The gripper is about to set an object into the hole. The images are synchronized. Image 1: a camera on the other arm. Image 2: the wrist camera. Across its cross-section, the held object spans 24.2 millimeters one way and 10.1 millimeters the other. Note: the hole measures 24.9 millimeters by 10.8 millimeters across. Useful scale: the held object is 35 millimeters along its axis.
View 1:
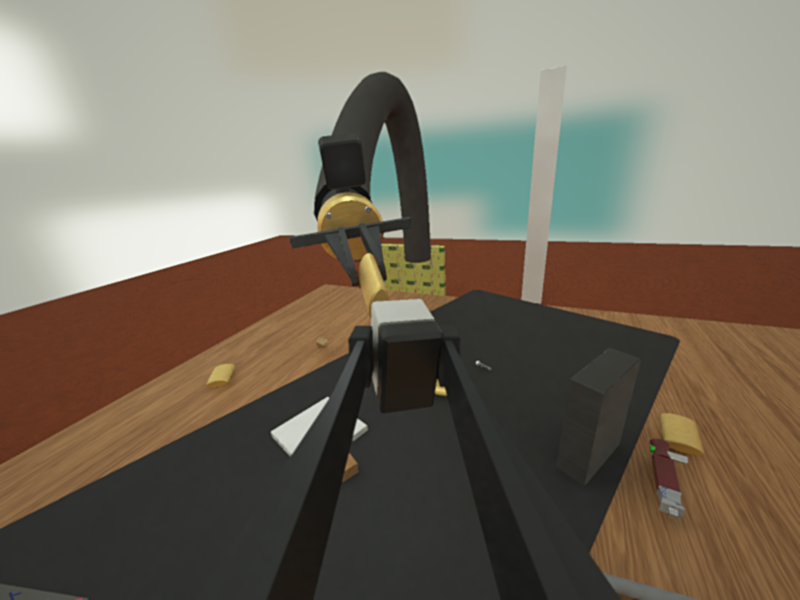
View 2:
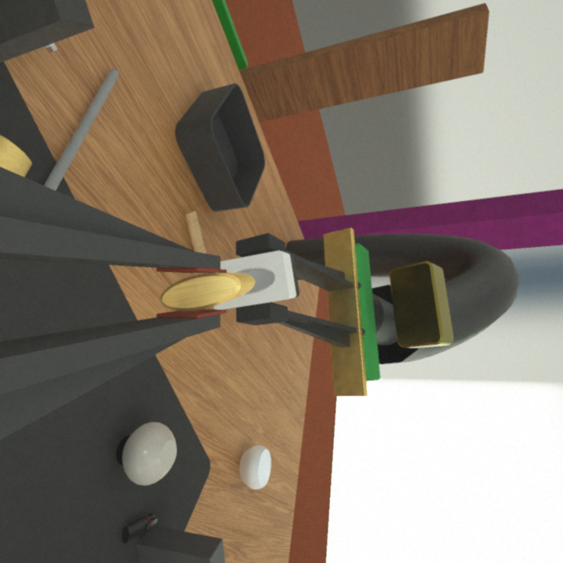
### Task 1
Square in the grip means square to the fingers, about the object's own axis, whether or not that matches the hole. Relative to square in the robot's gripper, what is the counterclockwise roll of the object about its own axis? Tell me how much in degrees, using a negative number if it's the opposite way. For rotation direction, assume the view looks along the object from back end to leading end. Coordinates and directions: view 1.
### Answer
12
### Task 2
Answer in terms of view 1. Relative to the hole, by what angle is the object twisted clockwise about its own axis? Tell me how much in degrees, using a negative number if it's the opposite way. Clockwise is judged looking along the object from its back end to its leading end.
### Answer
-3
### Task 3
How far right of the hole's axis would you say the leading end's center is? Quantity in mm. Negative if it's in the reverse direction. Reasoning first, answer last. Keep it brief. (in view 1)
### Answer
Leading end at (379, 306), hole at (395, 336)
Gap along the axis ≈ 28.3 mm
Pushed straight in, it lands at (390, 337)
Its miss has a component of 5.2 px left
Scale that way ≈ 2.29 px/mm
Offset = 5.2 / 2.29 = 2.3 mm
Answer: -2.3
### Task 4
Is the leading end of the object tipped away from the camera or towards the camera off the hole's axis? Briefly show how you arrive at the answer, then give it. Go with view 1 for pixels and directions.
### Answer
Leading end at (379, 306)
30 mm back along its center line: (368, 275)
If it were straight, that would be at (370, 282)
The difference has a component of 8.1 px towards the camera
At about 1.55 px/mm, that's 8.1 / 1.55 = 5.2 mm
Its back end leans asin(5.2 / 30) = 10° that way, so its leading end points away from the camera
Answer: Away
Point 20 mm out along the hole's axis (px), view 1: (386, 314)
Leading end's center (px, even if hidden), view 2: (224, 287)
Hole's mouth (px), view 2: (247, 281)
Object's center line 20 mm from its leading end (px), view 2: (211, 289)
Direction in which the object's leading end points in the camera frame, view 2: [0.05, -0.02, 1.00]
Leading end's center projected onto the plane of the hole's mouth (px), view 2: (247, 286)
